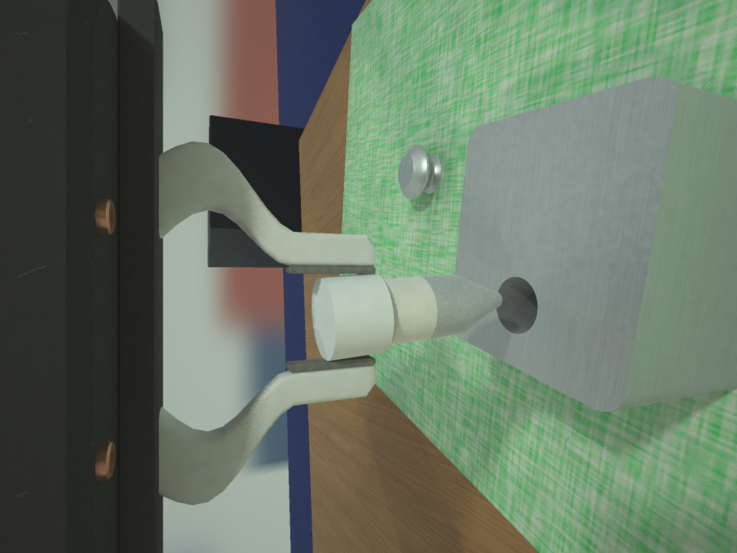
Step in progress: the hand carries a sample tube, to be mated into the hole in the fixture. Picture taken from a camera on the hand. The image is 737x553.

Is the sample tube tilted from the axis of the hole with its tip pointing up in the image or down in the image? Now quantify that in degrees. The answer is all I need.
4 deg up

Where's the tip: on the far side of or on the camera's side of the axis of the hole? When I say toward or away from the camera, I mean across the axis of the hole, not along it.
camera's side

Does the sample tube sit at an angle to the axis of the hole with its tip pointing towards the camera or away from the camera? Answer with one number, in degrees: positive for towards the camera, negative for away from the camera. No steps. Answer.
0

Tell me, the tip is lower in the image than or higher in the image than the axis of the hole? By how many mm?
2 mm higher

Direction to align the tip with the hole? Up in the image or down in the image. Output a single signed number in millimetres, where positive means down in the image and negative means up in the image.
2

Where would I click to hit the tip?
(497,299)

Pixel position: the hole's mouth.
(515,305)

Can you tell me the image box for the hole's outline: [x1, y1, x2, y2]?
[496, 276, 537, 333]

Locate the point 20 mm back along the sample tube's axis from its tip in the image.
(431,306)

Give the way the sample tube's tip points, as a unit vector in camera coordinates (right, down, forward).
[0.92, -0.07, 0.38]

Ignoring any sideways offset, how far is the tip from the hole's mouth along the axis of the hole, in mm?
11 mm

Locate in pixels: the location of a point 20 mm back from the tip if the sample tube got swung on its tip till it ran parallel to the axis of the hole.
(431,301)

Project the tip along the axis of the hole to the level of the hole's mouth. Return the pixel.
(530,298)
